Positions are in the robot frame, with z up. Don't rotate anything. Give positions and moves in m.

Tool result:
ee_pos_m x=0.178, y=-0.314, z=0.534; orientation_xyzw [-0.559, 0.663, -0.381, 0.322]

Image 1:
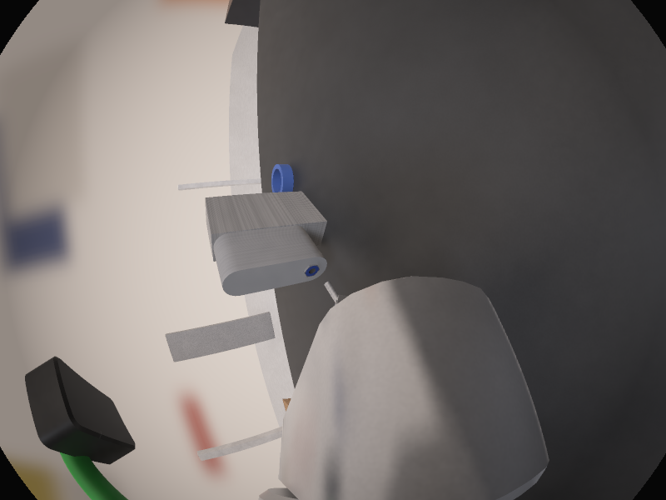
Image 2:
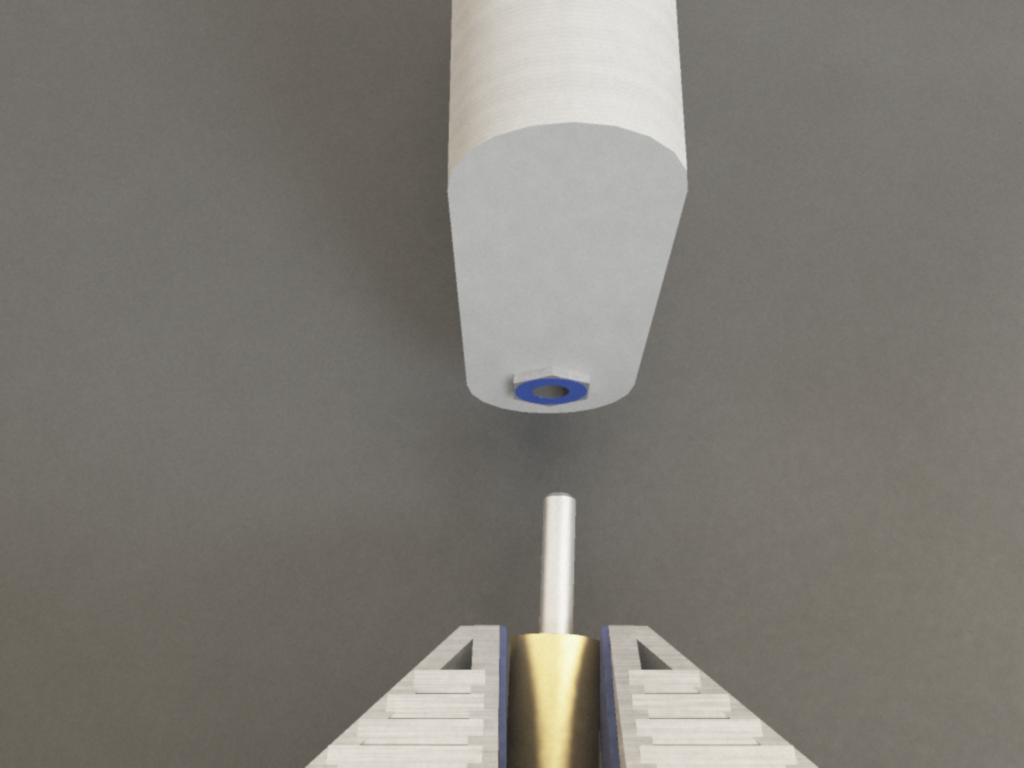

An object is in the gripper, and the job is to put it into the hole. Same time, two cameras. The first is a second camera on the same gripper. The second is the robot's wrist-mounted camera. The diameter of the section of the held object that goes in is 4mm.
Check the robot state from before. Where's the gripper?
x=0.178, y=-0.314, z=0.534
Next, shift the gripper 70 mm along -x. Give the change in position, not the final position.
x=-0.070, y=0.000, z=0.000
